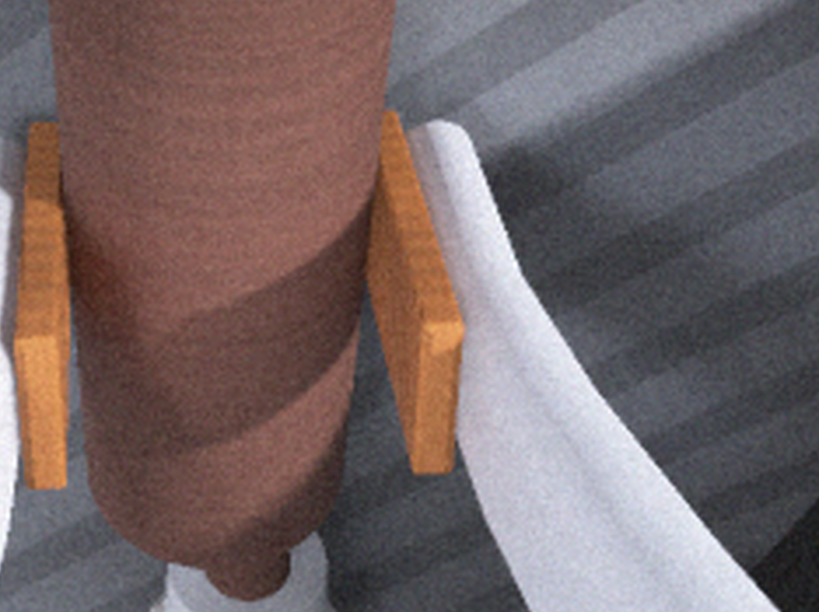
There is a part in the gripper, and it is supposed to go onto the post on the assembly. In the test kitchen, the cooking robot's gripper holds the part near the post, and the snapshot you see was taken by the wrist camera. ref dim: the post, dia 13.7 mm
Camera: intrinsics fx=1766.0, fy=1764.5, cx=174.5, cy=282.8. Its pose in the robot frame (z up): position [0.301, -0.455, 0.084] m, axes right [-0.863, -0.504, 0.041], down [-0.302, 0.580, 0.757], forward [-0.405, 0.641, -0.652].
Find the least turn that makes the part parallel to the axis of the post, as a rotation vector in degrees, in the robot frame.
[0, 0, 0]
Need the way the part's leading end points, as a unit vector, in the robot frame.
[-0.51, 0.86, 0.00]
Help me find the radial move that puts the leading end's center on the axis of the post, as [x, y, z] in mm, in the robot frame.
[-2.3, -1.4, 0.1]
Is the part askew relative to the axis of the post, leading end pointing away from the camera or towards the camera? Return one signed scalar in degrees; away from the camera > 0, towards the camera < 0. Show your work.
If it were straight, the part would be seen about 35° from end-on
It's seen about 35° from end-on
Its back end leans 35 - 35 = 0°
=> 0
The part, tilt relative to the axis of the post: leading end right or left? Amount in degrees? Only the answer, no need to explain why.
0 degrees
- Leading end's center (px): x=214, y=461
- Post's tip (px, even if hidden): x=249, y=500
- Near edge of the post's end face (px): x=249, y=523
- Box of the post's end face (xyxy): [222, 477, 277, 523]
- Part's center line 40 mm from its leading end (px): x=220, y=39
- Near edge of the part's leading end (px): x=210, y=572
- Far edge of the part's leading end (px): x=218, y=360
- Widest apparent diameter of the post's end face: 55 px
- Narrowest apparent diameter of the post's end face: 46 px
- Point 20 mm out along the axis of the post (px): x=257, y=329
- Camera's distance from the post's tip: 13.2 cm
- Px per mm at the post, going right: 13.6
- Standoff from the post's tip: 5.0 mm
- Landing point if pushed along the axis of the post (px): x=213, y=500
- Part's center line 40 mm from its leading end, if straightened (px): x=220, y=39
